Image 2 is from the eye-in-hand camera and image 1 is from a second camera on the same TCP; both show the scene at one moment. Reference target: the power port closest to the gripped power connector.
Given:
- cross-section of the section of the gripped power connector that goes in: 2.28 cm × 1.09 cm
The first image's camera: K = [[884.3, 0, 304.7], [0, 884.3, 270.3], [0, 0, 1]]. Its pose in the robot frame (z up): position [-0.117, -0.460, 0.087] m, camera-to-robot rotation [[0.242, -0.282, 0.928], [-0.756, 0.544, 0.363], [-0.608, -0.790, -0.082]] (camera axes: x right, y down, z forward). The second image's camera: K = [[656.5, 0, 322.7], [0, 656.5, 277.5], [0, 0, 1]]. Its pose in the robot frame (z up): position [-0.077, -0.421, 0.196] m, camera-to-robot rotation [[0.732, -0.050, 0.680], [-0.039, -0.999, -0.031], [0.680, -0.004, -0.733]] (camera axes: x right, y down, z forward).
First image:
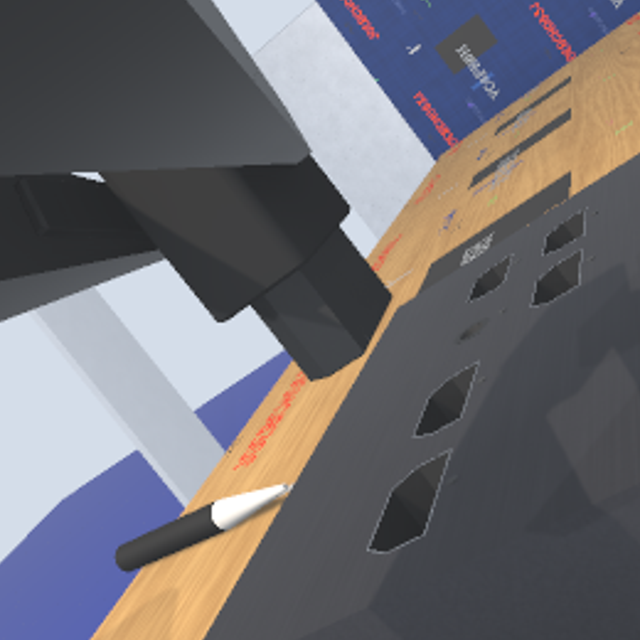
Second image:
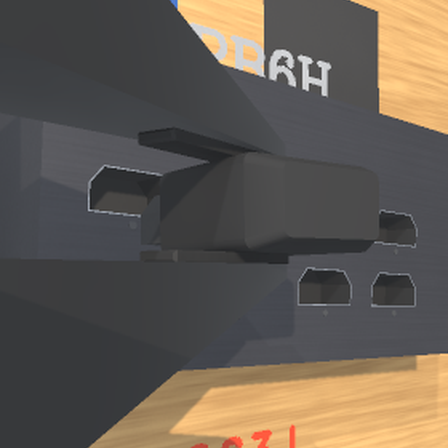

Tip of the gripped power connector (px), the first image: (352, 341)
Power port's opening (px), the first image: (409, 504)
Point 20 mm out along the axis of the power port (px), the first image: (331, 404)
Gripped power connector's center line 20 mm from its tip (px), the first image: (269, 235)
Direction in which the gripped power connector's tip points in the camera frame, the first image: [0.61, 0.79, 0.09]
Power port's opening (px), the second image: (133, 192)
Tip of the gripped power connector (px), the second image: (186, 222)
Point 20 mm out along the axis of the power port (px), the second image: (173, 184)
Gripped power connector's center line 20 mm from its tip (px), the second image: (236, 215)
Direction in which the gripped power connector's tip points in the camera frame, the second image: [-0.67, 0.00, 0.74]
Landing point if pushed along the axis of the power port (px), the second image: (132, 228)
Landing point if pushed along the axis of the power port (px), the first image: (457, 479)
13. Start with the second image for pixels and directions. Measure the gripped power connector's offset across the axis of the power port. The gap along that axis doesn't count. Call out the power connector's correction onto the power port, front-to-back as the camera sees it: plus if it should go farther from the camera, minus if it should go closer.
+2 mm
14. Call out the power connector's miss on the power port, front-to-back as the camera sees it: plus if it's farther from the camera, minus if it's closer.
-2 mm
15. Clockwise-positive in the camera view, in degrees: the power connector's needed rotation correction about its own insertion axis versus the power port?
3°
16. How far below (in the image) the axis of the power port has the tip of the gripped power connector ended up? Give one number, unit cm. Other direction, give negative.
0.9
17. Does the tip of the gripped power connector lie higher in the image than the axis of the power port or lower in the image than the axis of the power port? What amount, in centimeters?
0.9 cm lower
